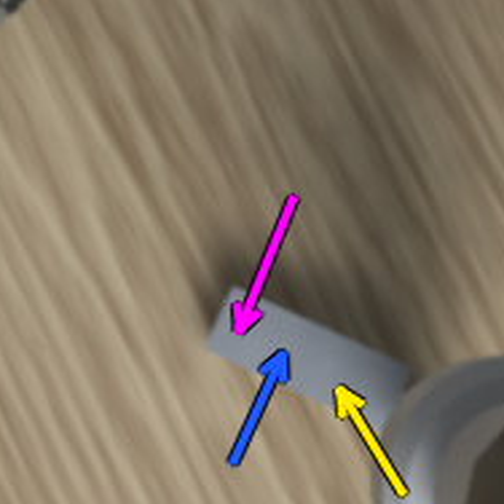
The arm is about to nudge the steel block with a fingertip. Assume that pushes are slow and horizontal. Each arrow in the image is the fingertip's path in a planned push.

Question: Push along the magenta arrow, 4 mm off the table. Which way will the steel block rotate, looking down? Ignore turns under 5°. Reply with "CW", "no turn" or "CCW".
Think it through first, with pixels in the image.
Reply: The push goes from (293, 198) to (239, 329).
In the image, it goes mostly down.
The center of mass is at (307, 359).
The push's line passes left of the center of mass.
Pushing down, left of the center of mass, turns it counterclockwise.
Answer: CCW
